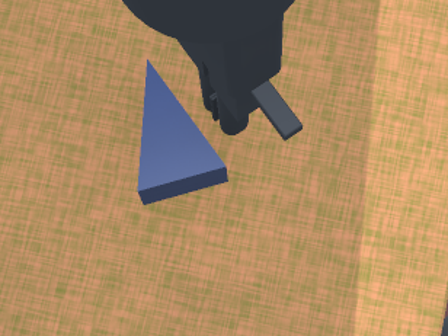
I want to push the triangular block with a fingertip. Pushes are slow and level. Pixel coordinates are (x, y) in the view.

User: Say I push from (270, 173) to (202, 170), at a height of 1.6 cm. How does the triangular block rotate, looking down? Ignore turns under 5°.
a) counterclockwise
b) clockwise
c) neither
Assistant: b
